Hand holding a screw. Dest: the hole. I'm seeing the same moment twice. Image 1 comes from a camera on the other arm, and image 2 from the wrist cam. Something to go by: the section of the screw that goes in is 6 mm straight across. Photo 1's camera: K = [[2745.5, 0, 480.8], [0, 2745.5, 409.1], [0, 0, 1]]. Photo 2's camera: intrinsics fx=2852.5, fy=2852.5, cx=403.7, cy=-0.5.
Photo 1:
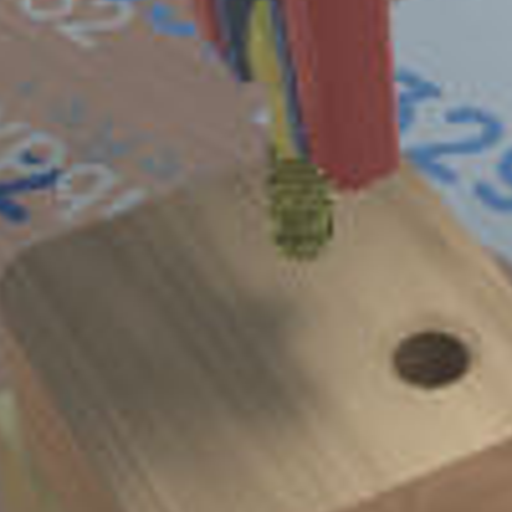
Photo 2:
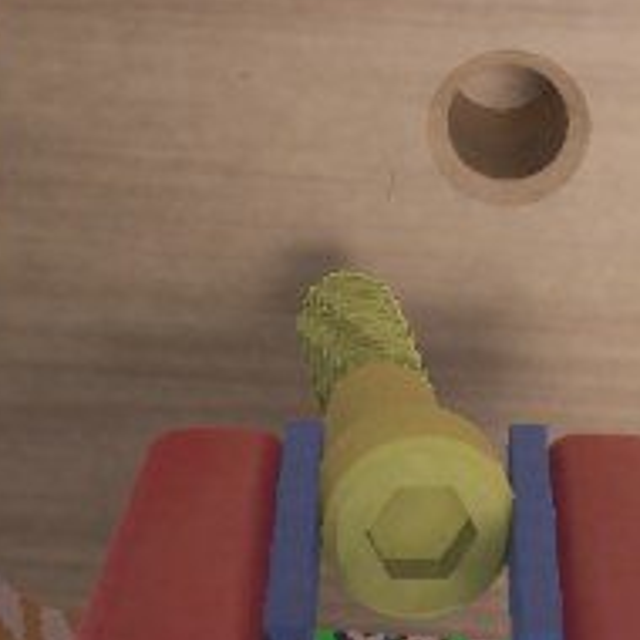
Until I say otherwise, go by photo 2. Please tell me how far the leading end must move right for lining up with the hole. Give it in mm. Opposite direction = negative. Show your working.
Leading end at (348, 319), hole at (508, 128)
Gap along the axis ≈ 11.4 mm
Pushed straight in, it lands at (353, 254)
Its miss has a component of 154.3 px left
Scale that way ≈ 16.61 px/mm
Offset = 154.3 / 16.61 = 9.3 mm
Answer: +9.3

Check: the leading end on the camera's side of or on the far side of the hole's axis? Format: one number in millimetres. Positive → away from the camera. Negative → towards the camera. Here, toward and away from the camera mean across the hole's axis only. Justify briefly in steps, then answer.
Photo 2: leading end at (348, 319), hole at (508, 128)
Photo 1: leading end at (300, 238), hole at (430, 350)
Let g be the gap along the axis, d the offset away from photo 2's camera, and s the offset to the right in photo 2
s ≈ -9.3 mm
In photo 2 it looks 9.9 mm out along the axis: 0.28 g + 0.96 d + 0.09 s = 9.9
In photo 1 it looks 10.7 mm out along the axis: 0.69 g - 0.37 d - 0.62 s = 10.7
Solving: g = 11.4 mm, d = 7.9 mm
Answer: +7.9

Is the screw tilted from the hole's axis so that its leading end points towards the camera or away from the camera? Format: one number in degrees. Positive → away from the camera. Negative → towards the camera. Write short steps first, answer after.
Leading end at (348, 319)
20 mm back along its center line: (395, 456)
If it were straight, that would be at (336, 456)
The difference has a component of 1.1 px away from the camera
At about 18.75 px/mm, that's 1.1 / 18.75 = 0.1 mm
Its back end leans asin(0.1 / 20) = 0° that way
Answer: 0

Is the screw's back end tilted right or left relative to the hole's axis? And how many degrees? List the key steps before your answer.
Leading end at (348, 319)
20 mm back along its center line: (395, 456)
If it were straight, that would be at (336, 456)
The difference has a component of 58.8 px right
At about 20.05 px/mm, that's 58.8 / 20.05 = 2.9 mm
Its back end leans asin(2.9 / 20) = 8° that way, so its leading end points left
Answer: right, 8 deg
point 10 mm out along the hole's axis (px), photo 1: (428, 274)
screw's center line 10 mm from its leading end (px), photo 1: (301, 167)
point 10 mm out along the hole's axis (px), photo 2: (513, 177)
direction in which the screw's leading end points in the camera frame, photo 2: [-0.14, -0.23, 0.96]
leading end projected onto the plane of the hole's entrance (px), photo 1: (307, 324)

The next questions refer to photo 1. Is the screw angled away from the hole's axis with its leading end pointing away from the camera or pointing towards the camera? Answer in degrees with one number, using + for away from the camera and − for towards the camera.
+7

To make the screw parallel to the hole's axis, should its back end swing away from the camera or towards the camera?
away
